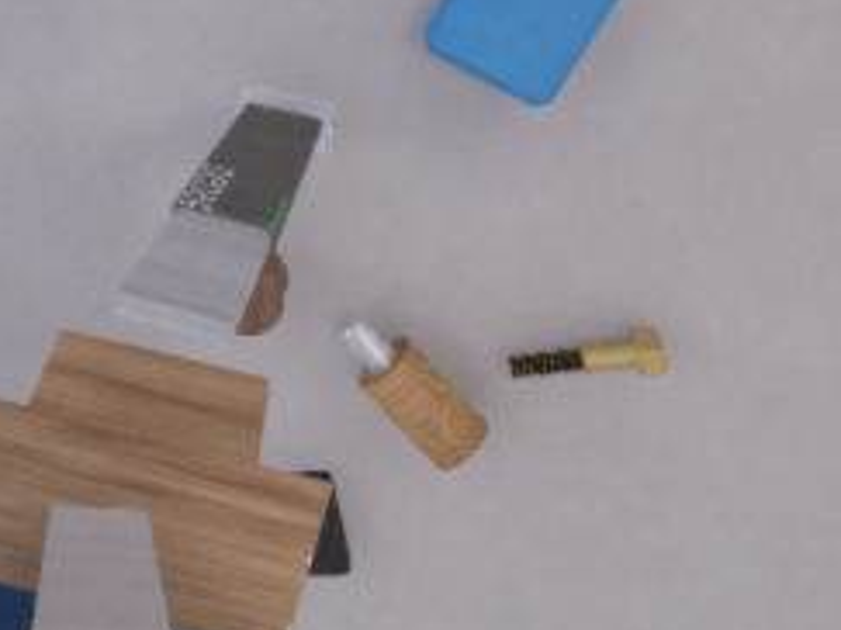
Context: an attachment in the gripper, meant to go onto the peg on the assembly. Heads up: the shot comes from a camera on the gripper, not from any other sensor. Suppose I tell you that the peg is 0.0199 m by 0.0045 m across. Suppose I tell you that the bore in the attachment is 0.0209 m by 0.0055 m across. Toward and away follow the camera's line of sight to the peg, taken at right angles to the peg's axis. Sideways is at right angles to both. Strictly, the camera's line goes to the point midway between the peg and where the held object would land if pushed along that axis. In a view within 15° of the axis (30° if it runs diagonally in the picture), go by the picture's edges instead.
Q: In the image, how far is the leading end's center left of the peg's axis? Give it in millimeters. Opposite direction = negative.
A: -2.9
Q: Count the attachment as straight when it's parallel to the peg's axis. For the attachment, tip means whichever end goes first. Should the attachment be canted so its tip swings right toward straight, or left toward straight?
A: Right
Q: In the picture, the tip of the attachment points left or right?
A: left
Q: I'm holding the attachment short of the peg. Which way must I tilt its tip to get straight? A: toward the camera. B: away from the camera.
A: B
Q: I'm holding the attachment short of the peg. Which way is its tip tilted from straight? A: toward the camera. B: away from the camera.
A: A
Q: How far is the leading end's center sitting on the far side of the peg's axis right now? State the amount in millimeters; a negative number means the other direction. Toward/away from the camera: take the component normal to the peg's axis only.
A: -3.9
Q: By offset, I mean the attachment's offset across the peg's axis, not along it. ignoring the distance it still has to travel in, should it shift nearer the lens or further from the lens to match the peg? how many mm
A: further from the lens, 3.9 mm
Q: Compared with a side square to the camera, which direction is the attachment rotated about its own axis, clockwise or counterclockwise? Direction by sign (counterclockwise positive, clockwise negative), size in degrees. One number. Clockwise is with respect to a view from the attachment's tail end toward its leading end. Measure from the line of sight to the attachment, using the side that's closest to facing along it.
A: 5
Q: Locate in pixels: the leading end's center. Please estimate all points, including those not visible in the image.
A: (158,387)
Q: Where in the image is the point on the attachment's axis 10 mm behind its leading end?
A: (142,445)
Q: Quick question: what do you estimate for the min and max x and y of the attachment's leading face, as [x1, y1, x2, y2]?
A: [54, 326, 272, 447]
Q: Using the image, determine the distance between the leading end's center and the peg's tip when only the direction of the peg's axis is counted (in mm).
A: 25.2
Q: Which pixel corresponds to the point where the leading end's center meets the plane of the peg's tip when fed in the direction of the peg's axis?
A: (198,309)
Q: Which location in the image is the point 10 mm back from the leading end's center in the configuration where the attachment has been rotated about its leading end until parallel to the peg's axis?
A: (138,426)
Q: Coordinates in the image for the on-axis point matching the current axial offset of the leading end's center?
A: (128,398)
